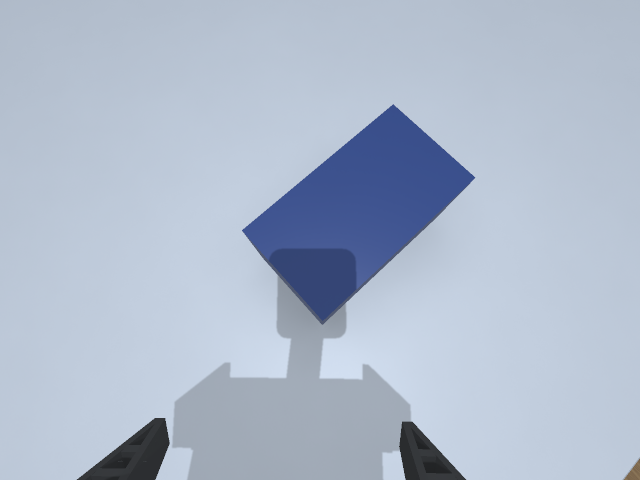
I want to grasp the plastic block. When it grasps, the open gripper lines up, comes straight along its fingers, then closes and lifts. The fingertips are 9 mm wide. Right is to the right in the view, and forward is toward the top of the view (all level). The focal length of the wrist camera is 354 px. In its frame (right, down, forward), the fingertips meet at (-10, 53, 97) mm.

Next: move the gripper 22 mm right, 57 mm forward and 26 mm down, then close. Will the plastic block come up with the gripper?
No
